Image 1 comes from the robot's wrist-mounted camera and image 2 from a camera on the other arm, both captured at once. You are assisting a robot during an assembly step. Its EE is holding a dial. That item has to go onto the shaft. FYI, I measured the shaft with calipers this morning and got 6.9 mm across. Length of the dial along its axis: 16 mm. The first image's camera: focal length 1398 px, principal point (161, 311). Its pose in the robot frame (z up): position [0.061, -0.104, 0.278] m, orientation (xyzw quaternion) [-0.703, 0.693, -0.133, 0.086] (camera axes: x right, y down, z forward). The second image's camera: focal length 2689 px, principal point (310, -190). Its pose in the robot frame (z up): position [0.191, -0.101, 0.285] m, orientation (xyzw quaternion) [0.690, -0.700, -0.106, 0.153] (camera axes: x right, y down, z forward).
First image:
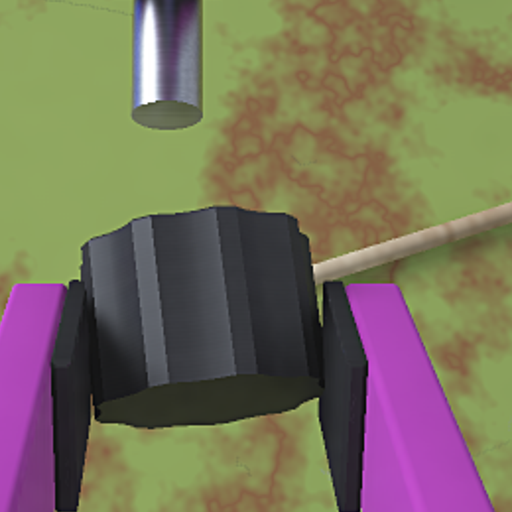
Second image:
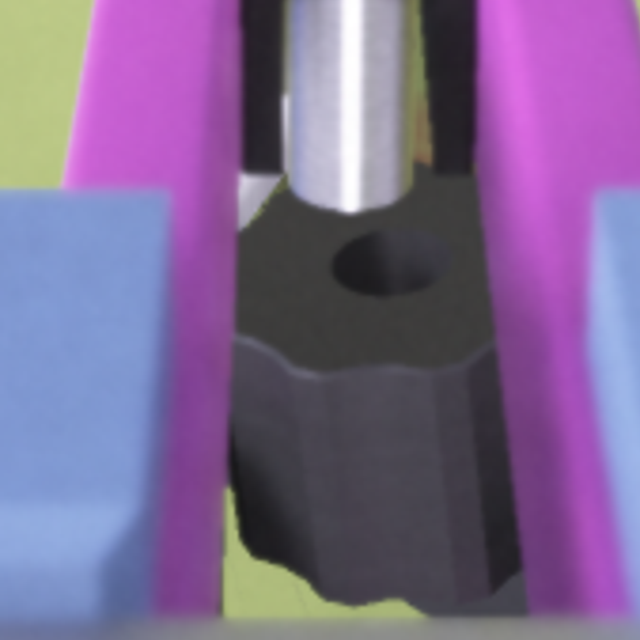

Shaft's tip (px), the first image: (166, 115)
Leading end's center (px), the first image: (192, 245)
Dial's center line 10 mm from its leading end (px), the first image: (203, 342)
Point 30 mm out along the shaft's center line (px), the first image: (165, 423)
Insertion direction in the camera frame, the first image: [0.01, -0.96, 0.28]
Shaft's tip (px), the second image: (350, 177)
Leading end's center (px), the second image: (391, 261)
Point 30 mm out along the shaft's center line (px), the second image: (347, 621)
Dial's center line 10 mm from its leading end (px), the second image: (408, 402)
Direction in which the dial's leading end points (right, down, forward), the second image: [-0.11, -0.91, -0.40]
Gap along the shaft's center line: 10.4 mm
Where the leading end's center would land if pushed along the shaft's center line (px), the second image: (393, 105)
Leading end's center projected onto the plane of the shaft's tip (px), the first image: (192, 148)
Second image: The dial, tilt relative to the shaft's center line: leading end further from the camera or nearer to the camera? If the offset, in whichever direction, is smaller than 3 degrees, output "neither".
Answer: neither
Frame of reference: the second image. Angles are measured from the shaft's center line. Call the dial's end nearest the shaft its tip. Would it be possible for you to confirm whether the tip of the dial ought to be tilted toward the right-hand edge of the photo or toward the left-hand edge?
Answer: It ought to be tilted toward the right-hand edge.
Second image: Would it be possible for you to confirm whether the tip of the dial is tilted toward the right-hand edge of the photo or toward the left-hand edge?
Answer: It is tilted toward the left-hand edge.
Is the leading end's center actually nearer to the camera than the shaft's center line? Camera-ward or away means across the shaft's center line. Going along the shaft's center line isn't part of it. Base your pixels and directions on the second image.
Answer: No
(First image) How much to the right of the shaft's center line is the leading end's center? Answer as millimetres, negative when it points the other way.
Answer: +2.5
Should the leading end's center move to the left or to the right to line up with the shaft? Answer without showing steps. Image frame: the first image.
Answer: Left
